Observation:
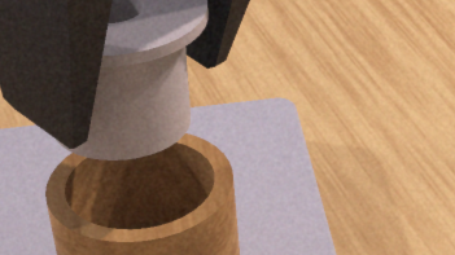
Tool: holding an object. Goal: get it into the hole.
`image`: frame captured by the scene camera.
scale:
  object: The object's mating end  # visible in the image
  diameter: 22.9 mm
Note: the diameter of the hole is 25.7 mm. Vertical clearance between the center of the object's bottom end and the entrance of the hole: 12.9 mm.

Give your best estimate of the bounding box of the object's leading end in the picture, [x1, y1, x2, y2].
[52, 86, 190, 160]
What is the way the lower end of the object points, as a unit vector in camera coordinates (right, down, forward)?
[-0.05, 0.83, 0.56]
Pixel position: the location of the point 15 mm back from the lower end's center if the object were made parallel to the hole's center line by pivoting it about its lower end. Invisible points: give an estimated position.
[111, 46]
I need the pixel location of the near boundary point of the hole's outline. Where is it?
[147, 228]
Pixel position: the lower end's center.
[122, 121]
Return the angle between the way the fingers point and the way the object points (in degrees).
12
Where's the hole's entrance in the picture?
[140, 182]
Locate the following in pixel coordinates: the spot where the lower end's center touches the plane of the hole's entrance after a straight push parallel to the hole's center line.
[131, 182]
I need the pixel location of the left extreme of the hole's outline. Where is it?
[64, 193]
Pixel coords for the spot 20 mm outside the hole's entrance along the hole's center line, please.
[127, 87]
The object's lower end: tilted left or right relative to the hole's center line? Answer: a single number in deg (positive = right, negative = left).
-2
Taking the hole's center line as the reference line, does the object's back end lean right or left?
Right
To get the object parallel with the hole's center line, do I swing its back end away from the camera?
No
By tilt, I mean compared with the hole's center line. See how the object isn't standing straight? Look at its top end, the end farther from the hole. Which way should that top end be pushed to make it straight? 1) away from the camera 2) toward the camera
2
